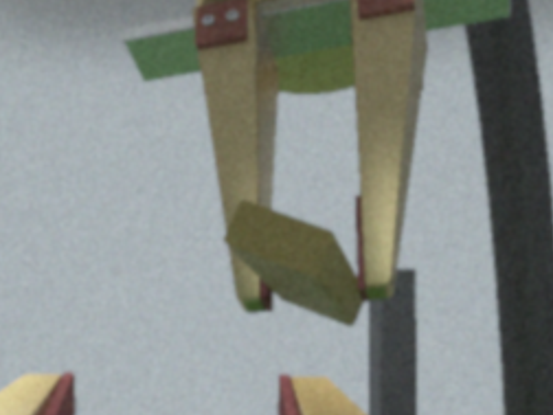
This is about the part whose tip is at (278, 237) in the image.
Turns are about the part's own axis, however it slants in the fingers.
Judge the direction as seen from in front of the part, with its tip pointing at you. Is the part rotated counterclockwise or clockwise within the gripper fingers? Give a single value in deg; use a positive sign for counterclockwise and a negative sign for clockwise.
-27.0
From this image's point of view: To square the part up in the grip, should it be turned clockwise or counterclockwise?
counterclockwise
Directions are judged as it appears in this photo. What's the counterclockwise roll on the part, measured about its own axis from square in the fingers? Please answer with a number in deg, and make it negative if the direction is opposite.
-27.0
